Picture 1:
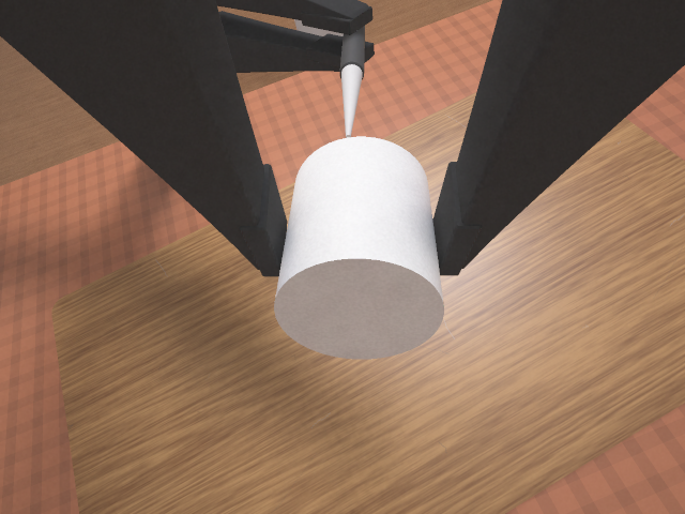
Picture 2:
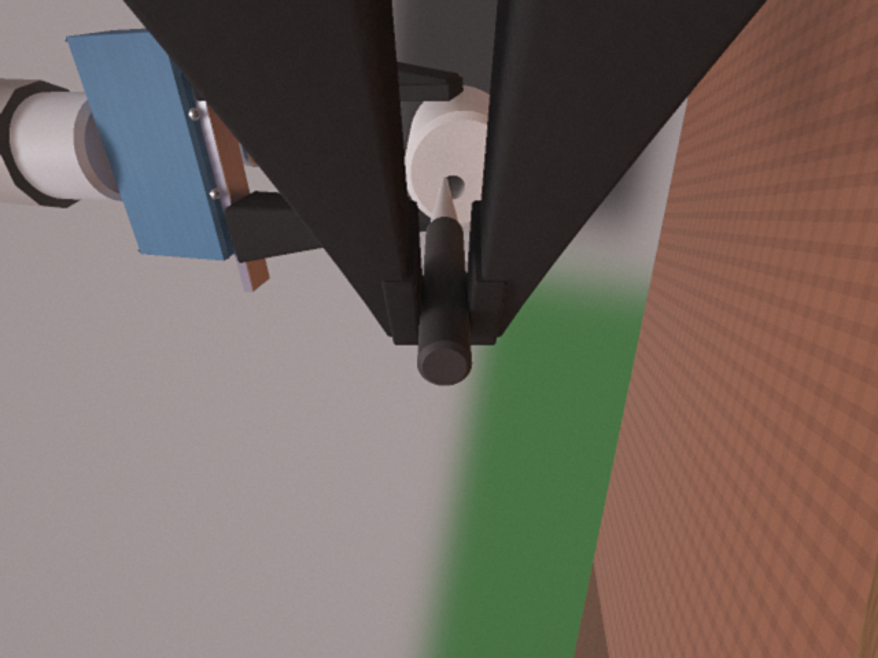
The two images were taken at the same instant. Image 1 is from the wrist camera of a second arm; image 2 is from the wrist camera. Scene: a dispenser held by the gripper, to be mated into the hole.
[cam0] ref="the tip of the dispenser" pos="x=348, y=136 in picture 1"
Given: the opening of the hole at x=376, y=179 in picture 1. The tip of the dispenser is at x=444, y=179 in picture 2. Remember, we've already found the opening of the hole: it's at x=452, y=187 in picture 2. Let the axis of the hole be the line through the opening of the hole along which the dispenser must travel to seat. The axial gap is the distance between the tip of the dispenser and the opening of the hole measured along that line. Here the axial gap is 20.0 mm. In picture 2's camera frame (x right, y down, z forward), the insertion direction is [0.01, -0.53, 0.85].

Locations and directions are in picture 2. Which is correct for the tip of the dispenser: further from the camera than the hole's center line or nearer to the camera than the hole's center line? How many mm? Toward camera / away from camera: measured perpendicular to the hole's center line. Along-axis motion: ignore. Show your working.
Picture 2: leading end at x=444, y=179, hole at x=452, y=187
Picture 1: leading end at x=348, y=136, hole at x=376, y=179
Let g be the gap along the axis, d the offset away from picture 2's camera, and s the offset to the right in picture 2
s ≈ -2.7 mm
In picture 2 it looks -2.5 mm out along the axis: 0.32 g + 0.95 d + 0.02 s = -2.5
In picture 1 it looks 14.4 mm out along the axis: 0.62 g + 0.01 d - 0.79 s = 14.4
Solving: g = 19.9 mm, d = -9.3 mm
Answer: Nearer, 9.3 mm
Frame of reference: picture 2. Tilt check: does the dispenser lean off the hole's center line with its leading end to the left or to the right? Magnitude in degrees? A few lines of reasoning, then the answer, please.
Leading end at x=444, y=179
50 mm back along its center line: x=444, y=243
If it were straight, that would be at x=444, y=243
The difference has a component of 0.0 px to the right
At about 4.01 px/mm, that's 0.0 / 4.01 = 0.0 mm
Its back end leans asin(0.0 / 50) = 0° that way
Answer: 0°
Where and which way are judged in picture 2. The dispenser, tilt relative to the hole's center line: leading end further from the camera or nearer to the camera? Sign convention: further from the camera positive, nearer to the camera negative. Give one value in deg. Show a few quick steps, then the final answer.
If it were straight, the dispenser would be seen about 18° from end-on
It's seen about 18° from end-on
Its back end leans 18 - 18 = 0°
Answer: 0
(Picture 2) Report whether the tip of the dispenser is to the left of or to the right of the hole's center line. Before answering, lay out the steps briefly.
Leading end at x=444, y=179, hole at x=452, y=187
Gap along the axis ≈ 20.0 mm
Pushed straight in, it lands at x=444, y=161
Its miss has a component of 7.8 px to the left
Scale that way ≈ 2.85 px/mm
Offset = 7.8 / 2.85 = 2.7 mm
Answer: Left
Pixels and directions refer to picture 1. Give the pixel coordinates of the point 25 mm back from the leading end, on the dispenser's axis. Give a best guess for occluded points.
x=350, y=98
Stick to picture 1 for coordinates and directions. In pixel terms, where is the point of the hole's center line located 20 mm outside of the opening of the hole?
x=376, y=142
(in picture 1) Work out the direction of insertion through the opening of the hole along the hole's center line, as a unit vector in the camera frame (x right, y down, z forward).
[-0.04, 0.74, -0.67]
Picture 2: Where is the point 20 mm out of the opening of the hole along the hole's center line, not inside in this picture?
x=453, y=207
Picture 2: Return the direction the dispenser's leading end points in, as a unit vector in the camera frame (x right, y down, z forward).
[0.01, -0.53, 0.85]
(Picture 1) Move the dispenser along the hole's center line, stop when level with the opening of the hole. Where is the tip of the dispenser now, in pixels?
x=346, y=173
